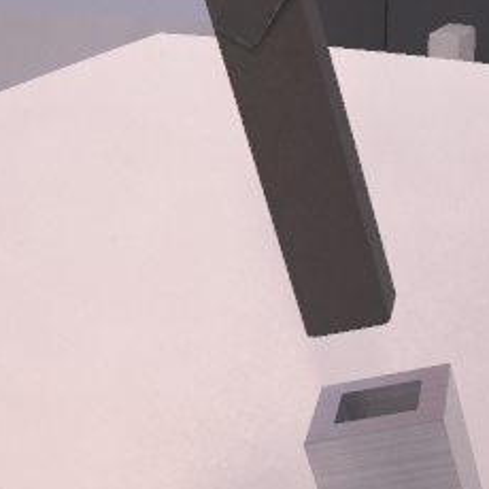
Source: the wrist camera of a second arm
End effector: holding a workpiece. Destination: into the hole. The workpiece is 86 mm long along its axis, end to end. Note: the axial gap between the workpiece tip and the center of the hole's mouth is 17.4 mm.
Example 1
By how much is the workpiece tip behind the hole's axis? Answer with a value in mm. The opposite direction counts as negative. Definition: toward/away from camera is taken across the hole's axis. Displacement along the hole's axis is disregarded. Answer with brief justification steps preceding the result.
Leading end at [353, 320], hole at [378, 401]
Gap along the axis ≈ 17.4 mm
Pushed straight in, it lands at [377, 401]
Its miss has a component of 0.5 px away from the viewer
Scale that way ≈ 2.3 px/mm
Offset = 0.5 / 2.3 = 0.2 mm
Answer: +0.2
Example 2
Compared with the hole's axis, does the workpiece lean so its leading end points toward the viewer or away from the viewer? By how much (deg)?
0°
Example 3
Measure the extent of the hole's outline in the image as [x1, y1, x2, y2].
[333, 378, 422, 424]
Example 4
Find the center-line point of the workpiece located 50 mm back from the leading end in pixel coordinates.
[278, 60]
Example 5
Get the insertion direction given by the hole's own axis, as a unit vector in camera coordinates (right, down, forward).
[0.27, 0.88, 0.39]
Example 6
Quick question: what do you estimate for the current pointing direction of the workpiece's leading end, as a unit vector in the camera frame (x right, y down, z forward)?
[0.27, 0.88, 0.39]
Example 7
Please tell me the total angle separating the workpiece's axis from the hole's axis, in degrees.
0°
